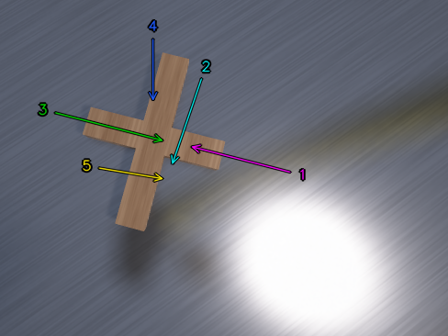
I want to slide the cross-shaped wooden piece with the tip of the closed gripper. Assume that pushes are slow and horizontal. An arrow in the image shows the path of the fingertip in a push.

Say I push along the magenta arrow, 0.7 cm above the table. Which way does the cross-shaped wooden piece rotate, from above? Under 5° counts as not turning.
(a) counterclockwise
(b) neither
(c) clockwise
b
